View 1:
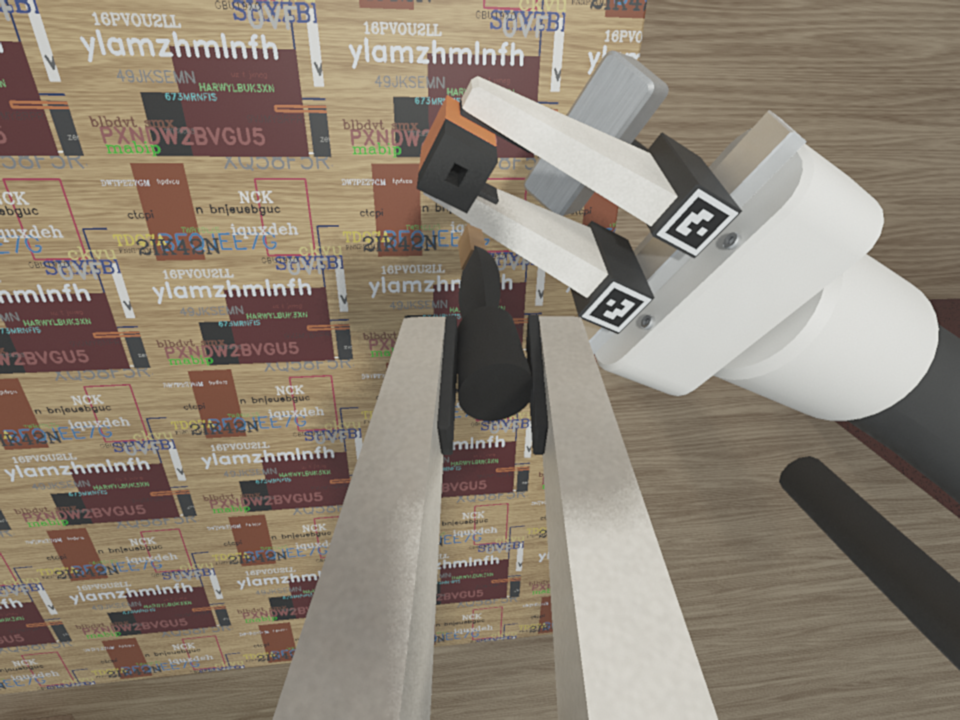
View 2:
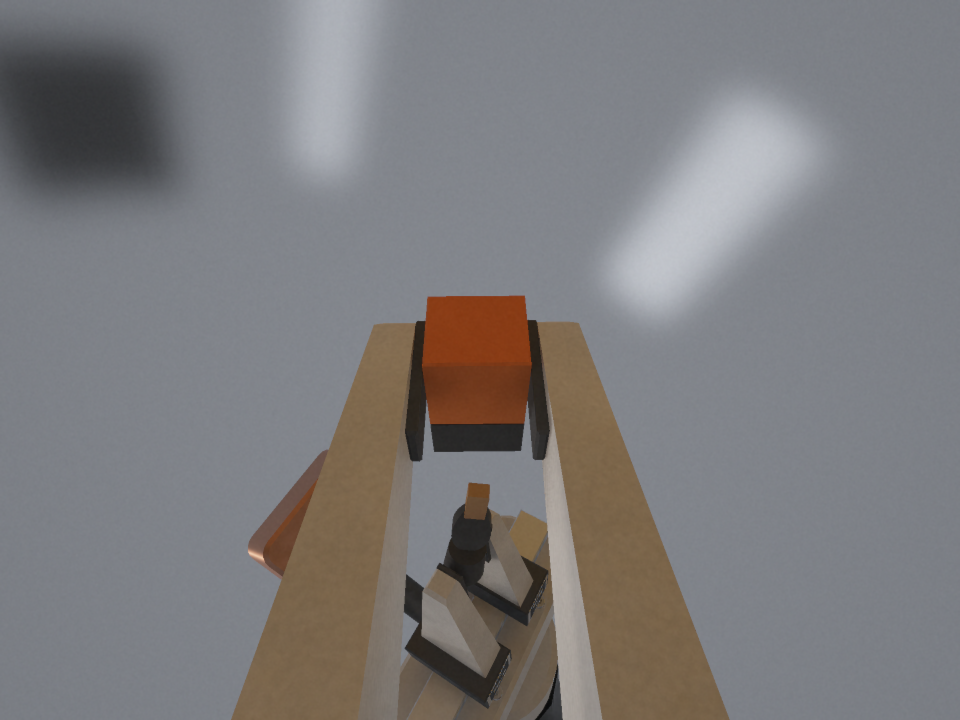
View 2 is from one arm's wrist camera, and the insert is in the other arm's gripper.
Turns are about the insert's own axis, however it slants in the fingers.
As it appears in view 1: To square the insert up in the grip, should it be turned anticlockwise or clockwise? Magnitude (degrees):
Anticlockwise, 26.9 deg

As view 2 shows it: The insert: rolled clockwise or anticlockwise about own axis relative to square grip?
Anticlockwise

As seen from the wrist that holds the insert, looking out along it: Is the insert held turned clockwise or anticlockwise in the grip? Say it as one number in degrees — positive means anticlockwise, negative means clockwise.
-26.9

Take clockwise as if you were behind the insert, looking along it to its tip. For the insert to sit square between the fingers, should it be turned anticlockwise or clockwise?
Anticlockwise
